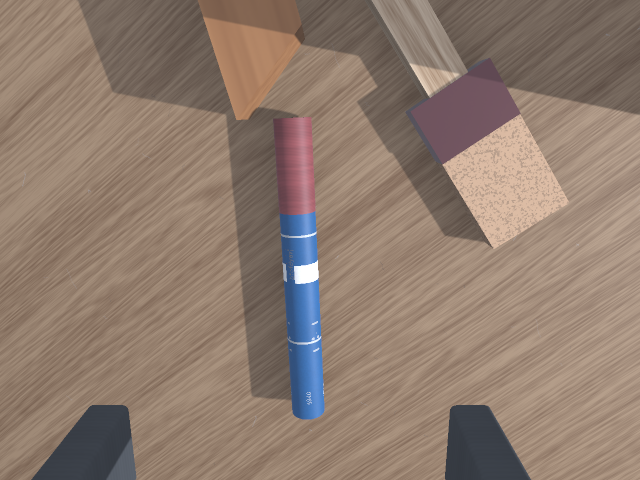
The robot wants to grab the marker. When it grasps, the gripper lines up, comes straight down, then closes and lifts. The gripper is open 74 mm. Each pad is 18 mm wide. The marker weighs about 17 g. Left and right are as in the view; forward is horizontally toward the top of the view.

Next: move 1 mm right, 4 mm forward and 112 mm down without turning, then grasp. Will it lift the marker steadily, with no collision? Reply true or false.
true
